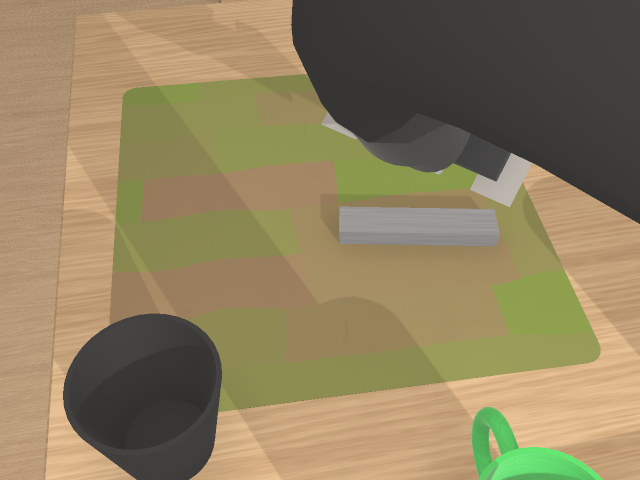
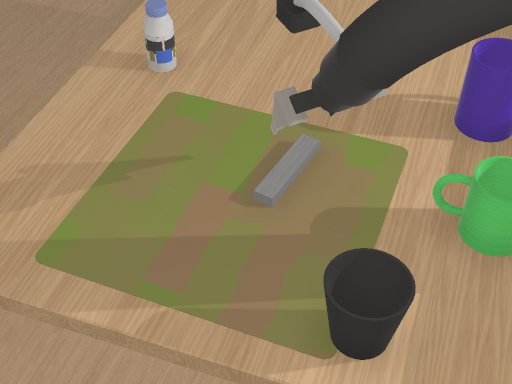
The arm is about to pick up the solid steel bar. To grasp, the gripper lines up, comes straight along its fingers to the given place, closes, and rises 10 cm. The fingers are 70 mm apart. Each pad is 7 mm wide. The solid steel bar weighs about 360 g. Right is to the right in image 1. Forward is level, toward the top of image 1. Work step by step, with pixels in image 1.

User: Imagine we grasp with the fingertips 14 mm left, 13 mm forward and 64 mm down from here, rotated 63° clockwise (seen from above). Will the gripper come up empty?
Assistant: Open fingertips: (412, 255) and (412, 187)
Their height above the table: 14 mm
Way in: clear.
The fingers overlap it by 3 mm from their tips.
Width at the pads: 25 mm
Once gripped, the pads press on it about 5° from head-on.
Weight: about 360 g
Center of mass: (417, 226)
The pads can hold that.
Answer: No.
